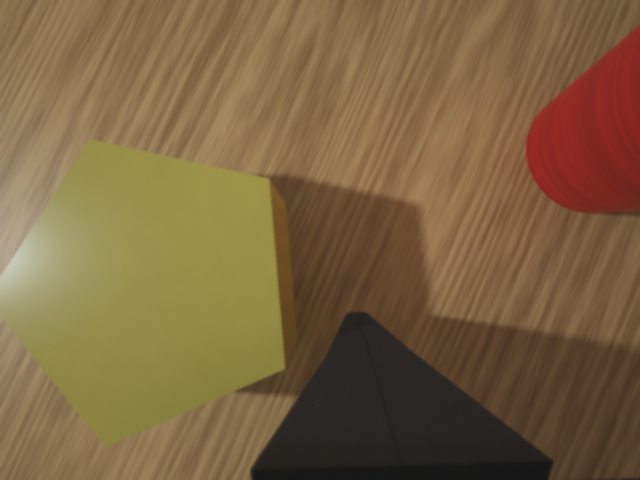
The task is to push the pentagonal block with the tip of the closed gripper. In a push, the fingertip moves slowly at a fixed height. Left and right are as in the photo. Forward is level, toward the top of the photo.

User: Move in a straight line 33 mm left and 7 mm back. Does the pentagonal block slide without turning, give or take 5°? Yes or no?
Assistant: No

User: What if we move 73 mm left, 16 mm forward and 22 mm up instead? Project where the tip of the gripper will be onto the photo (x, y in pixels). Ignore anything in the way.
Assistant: [82, 269]
